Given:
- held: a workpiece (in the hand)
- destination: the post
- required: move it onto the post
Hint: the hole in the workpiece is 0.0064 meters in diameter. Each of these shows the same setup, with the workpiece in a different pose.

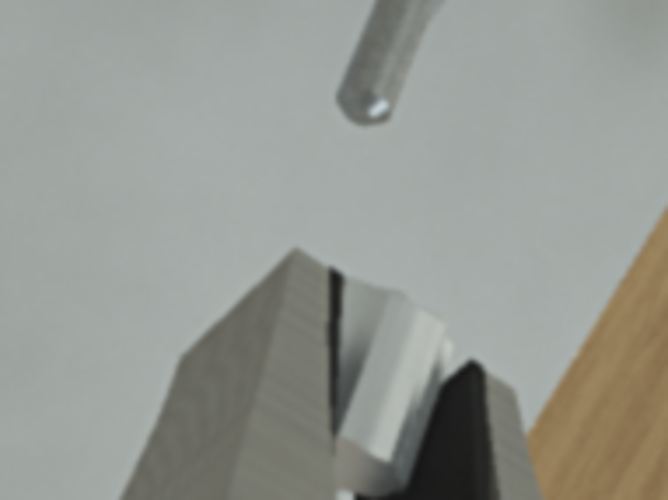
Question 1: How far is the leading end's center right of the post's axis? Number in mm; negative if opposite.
8.8

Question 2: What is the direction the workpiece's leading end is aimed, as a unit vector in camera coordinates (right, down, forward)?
[0.31, -0.84, 0.45]

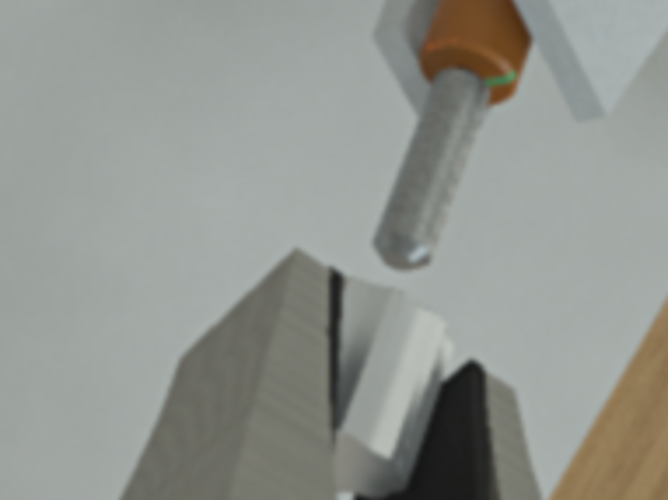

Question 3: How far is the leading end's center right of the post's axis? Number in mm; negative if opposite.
0.0

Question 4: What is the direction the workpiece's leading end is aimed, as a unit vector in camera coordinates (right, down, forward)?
[0.30, -0.83, 0.47]

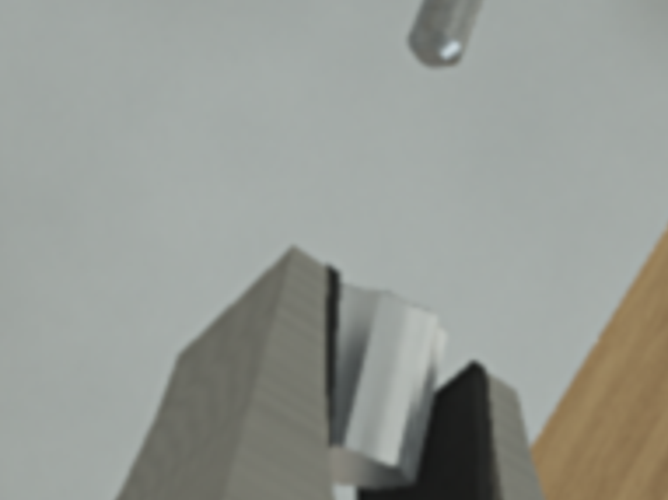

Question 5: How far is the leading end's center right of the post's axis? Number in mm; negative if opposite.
3.2

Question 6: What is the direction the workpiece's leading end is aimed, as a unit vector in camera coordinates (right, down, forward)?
[0.21, -0.91, 0.35]

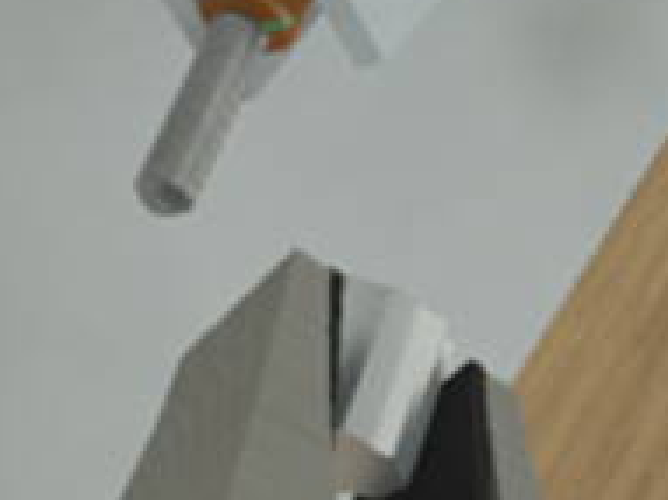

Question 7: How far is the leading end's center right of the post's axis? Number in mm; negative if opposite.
23.3

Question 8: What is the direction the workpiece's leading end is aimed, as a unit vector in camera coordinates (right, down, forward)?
[0.29, -0.82, 0.48]

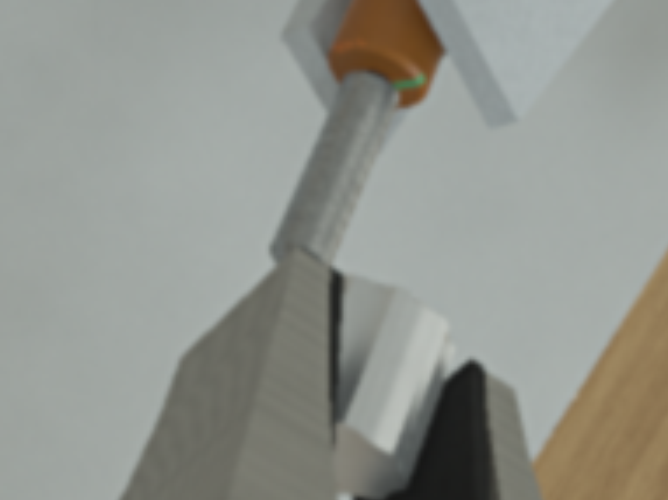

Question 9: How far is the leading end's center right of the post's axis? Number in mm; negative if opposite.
9.3

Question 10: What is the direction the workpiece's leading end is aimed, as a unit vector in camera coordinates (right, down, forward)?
[0.31, -0.79, 0.52]

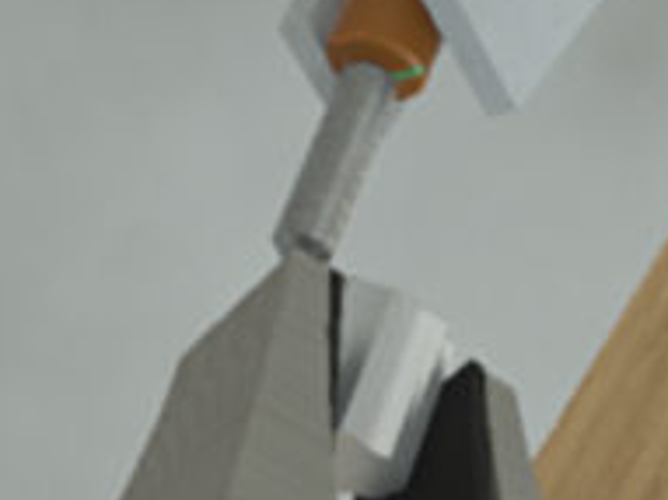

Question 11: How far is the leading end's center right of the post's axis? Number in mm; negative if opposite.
9.2

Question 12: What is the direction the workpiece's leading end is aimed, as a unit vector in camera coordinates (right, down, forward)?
[0.32, -0.82, 0.48]

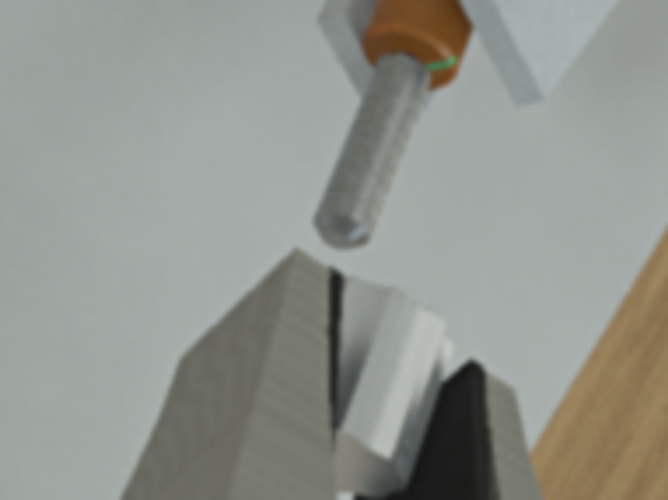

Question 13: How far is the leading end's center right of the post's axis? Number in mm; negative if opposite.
6.3

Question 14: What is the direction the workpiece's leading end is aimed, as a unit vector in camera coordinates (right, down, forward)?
[0.30, -0.83, 0.47]

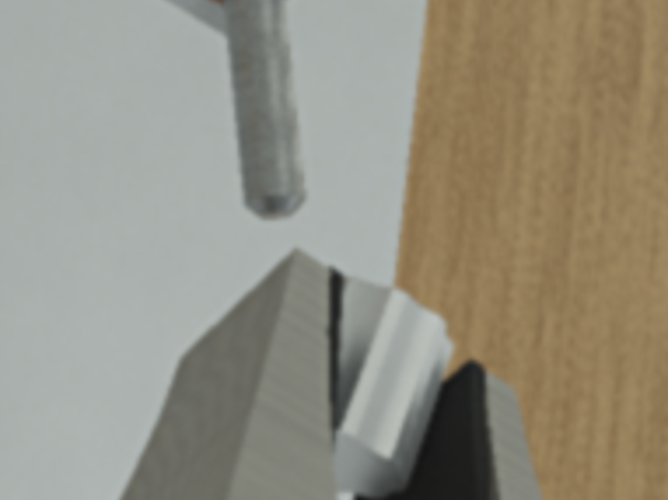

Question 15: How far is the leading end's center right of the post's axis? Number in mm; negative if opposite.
8.5

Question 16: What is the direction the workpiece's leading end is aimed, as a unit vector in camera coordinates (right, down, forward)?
[0.30, -0.83, 0.47]
